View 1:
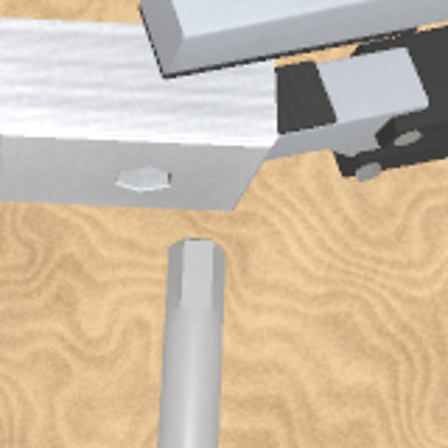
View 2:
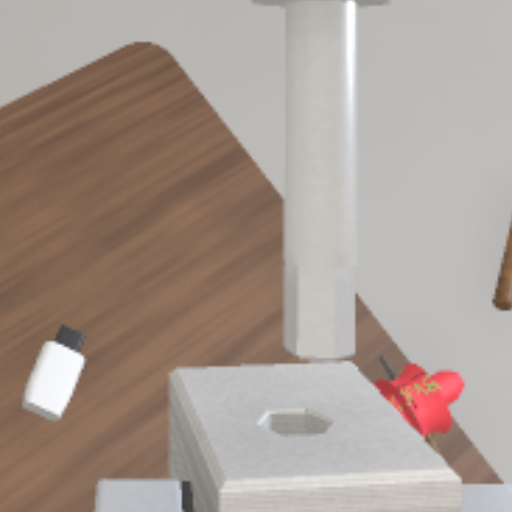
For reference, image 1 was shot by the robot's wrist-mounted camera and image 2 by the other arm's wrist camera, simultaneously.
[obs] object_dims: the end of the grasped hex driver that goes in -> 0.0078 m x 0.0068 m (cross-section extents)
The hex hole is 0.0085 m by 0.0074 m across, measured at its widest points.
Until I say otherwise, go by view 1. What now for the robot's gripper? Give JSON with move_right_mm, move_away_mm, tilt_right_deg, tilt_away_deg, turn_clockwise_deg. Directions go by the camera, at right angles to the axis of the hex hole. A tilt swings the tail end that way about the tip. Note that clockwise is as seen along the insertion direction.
{"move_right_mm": -7.1, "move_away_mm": -0.2, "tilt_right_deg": 4, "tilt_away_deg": 2, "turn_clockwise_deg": -23}
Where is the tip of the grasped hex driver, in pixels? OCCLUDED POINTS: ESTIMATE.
(197, 246)
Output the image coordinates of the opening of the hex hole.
(144, 179)
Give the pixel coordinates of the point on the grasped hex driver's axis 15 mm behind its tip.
(192, 351)
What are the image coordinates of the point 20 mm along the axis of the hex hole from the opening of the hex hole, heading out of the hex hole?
(145, 317)
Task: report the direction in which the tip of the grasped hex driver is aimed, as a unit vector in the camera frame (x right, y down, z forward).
[0.10, -0.93, 0.34]
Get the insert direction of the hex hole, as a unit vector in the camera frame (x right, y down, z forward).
[0.03, -0.95, 0.32]
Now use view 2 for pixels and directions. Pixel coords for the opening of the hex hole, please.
(295, 421)
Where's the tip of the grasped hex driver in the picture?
(319, 354)
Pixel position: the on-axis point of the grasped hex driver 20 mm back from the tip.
(320, 170)
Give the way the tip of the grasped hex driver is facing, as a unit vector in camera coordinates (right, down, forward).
[-0.01, 1.00, -0.07]
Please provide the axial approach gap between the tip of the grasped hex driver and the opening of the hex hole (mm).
10
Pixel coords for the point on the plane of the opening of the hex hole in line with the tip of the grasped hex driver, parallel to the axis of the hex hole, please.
(319, 445)
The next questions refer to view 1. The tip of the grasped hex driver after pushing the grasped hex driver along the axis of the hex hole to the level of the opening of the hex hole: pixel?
(196, 179)
